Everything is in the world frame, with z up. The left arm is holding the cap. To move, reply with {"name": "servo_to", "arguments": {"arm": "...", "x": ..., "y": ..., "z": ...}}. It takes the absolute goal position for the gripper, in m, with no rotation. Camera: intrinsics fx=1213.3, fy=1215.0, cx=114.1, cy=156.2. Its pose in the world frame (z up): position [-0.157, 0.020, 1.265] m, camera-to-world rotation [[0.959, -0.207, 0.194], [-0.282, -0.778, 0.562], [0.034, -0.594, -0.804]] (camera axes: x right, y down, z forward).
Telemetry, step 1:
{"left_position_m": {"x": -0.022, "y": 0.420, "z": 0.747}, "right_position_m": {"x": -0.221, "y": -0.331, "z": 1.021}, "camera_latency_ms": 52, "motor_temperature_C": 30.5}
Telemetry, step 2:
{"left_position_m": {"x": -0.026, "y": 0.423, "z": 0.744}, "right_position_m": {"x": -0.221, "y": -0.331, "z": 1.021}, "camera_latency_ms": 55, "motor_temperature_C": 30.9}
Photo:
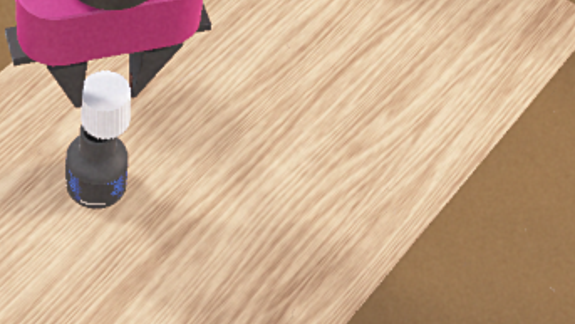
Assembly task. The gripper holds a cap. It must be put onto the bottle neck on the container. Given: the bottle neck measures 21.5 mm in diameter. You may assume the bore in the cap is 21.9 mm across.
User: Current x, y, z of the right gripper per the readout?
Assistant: {"x": -0.221, "y": -0.331, "z": 1.021}
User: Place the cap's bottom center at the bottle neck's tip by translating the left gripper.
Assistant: {"name": "servo_to", "arguments": {"arm": "left", "x": -0.030, "y": 0.425, "z": 0.732}}
